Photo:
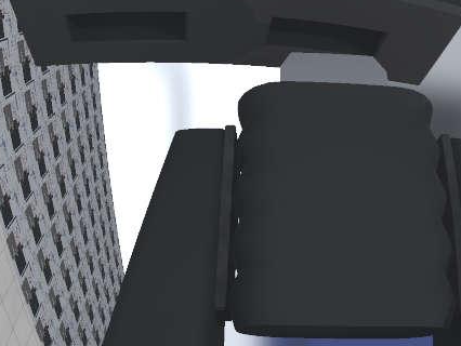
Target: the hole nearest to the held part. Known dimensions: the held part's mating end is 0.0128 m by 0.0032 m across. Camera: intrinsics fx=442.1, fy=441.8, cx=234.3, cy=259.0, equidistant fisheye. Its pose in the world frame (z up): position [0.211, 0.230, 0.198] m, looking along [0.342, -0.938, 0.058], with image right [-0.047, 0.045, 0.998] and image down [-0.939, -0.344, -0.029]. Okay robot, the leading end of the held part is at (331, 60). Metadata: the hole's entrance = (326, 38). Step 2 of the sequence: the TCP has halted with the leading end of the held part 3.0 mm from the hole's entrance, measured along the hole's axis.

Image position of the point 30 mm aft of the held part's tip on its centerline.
(342, 303)
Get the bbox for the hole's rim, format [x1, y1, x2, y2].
[266, 18, 386, 58]
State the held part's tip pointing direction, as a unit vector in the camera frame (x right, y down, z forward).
[0.05, -0.96, 0.26]
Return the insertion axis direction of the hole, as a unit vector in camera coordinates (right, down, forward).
[-0.01, -0.96, 0.28]
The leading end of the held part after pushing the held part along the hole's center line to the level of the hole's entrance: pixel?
(328, 43)
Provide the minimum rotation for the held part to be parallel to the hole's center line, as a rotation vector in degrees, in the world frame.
[0, 3, -1]
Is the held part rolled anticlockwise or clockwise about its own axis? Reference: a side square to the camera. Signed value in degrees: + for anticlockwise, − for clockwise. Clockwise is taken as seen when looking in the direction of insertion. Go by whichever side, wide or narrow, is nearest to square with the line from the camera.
-9
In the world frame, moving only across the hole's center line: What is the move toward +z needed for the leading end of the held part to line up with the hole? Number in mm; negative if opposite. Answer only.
-0.5
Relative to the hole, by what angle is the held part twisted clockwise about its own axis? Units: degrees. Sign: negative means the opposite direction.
-10
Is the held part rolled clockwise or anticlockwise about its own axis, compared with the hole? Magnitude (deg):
Anticlockwise, 10 degrees
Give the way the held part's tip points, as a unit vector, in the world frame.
[0.99, 0.09, 0.09]
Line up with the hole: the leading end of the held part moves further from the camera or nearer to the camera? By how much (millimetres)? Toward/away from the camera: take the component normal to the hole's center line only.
Nearer, 1.0 mm
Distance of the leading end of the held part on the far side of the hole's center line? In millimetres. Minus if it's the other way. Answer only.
+1.0
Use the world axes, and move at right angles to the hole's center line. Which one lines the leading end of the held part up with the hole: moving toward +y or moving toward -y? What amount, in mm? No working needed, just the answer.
+y, 0.9 mm
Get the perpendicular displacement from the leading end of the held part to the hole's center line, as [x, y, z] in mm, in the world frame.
[0.0, 0.9, -0.5]
